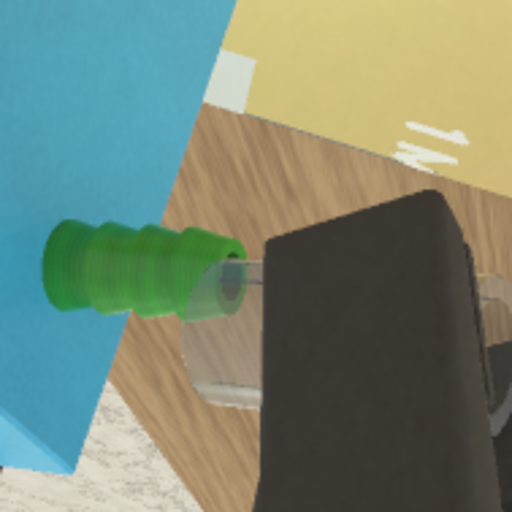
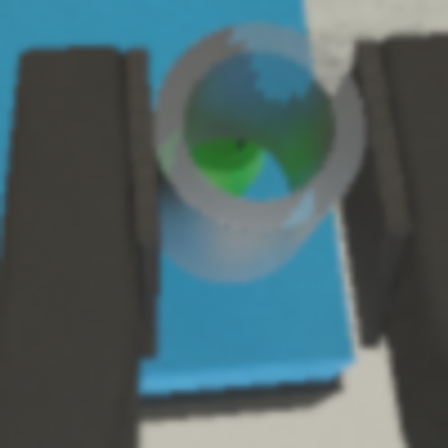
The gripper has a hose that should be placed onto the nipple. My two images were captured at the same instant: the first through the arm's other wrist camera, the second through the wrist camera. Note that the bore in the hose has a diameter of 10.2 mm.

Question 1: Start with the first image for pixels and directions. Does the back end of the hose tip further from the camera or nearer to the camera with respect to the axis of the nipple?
nearer
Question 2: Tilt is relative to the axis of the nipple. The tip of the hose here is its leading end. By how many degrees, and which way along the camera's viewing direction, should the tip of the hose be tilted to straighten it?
9° toward the camera
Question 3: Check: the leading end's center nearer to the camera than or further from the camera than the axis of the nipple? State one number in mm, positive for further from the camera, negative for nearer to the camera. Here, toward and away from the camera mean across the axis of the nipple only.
-3.3
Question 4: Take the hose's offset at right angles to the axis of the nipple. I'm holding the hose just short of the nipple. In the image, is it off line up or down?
down
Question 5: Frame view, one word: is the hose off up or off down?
down
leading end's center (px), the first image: [223, 331]
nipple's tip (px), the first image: [232, 276]
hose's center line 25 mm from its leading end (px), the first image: [459, 353]
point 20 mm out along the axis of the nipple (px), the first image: [423, 290]
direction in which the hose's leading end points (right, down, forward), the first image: [-0.86, -0.05, 0.50]
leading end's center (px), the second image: [227, 198]
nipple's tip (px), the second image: [221, 128]
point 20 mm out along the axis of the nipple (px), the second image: [274, 49]
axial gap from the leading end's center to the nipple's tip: 1.1 mm
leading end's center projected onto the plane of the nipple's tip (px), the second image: [225, 201]
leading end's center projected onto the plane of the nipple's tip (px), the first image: [213, 330]
